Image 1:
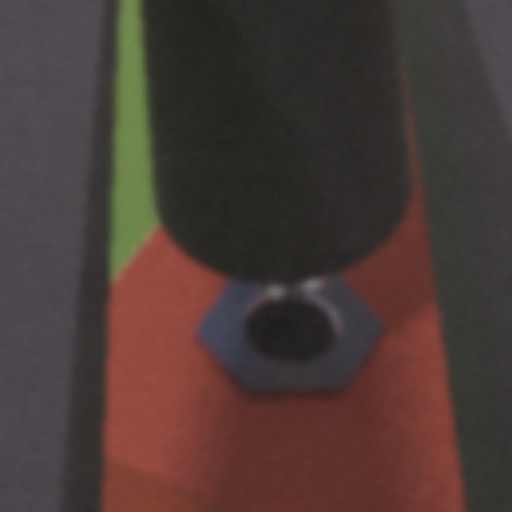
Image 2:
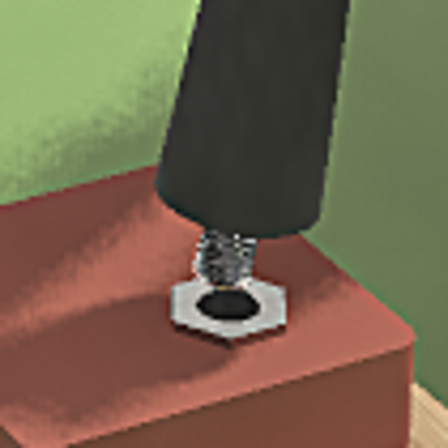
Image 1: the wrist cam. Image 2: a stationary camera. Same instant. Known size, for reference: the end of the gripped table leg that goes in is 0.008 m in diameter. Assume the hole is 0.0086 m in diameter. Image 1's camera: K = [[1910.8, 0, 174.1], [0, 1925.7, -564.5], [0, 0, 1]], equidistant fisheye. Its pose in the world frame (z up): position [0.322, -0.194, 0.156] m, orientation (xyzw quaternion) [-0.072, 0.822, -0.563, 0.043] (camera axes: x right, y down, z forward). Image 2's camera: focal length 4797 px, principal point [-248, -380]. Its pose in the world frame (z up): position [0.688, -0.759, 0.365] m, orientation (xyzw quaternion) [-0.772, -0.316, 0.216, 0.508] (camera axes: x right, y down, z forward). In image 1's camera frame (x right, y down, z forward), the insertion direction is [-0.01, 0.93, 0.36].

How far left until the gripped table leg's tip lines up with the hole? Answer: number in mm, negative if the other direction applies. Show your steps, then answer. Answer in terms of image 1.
Tip at [290, 266], hole at [290, 326]
Gap along the axis ≈ 5.7 mm
Pushed straight in, it lands at [287, 308]
Its miss has a component of 3.9 px left
Scale that way ≈ 10.82 px/mm
Offset = 3.9 / 10.82 = 0.4 mm
Final answer: -0.4

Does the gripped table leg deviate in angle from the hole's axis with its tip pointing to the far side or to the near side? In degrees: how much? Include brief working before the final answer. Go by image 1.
If it were straight, the gripped table leg would be seen about 44° from end-on
It's seen about 38° from end-on
Its top leans 44 - 38 = 6° to the near side, so its tip points to the far side
Final answer: 6 deg to the far side

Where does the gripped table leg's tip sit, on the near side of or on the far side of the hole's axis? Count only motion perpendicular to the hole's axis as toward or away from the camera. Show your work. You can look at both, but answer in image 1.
Image 1: tip at [290, 266], hole at [290, 326]
Image 2: tip at [222, 275], hole at [228, 304]
Let g be the gap along the axis, d the offset away from image 1's camera, and s the offset to the right in image 1
s ≈ -0.4 mm
In image 1 it looks 5.5 mm out along the axis: 0.67 g + 0.74 d = 5.5
In image 2 it looks 3.8 mm out along the axis: 0.86 g - 0.42 d + 0.3 s = 3.8
Solving: g = 5.7 mm, d = 2.3 mm
Final answer: far side

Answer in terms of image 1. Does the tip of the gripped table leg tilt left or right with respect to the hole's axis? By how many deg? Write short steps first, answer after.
Tip at [290, 266]
30 mm back along its center line: [270, 41]
If it were straight, that would be at [307, 13]
The difference has a component of 34.5 px left
At about 12.29 px/mm, that's 34.5 / 12.29 = 2.8 mm
Its top leans asin(2.8 / 30) = 5° that way, so its tip points right
Final answer: 5 deg right
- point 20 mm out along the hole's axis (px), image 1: [301, 171]
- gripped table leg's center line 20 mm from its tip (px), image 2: [247, 145]
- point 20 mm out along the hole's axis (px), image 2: [232, 176]
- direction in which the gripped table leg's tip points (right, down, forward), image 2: [-0.14, 0.92, 0.36]
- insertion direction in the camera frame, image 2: [0.01, 0.92, 0.39]
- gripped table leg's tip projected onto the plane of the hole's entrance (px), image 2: [221, 312]

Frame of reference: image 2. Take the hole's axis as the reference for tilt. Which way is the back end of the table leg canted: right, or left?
It's canted right.

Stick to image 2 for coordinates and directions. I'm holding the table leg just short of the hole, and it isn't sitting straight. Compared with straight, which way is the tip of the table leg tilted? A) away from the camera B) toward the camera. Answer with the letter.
B
